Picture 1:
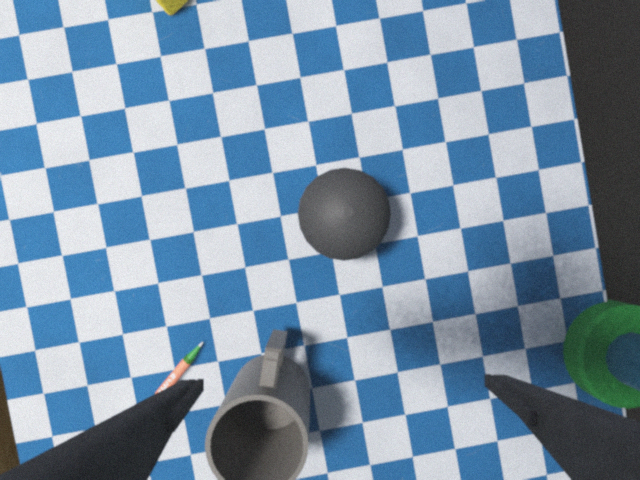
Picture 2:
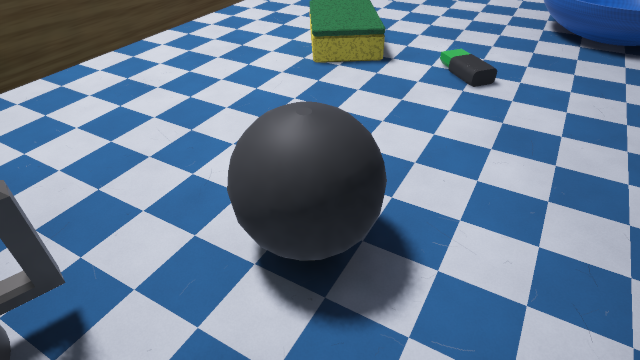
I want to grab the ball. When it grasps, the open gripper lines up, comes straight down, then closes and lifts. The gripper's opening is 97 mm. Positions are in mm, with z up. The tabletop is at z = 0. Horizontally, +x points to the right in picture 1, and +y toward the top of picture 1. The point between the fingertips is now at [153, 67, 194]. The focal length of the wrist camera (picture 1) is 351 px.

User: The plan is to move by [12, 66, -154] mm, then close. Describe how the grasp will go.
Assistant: It's held firmly, and lifts cleanly.
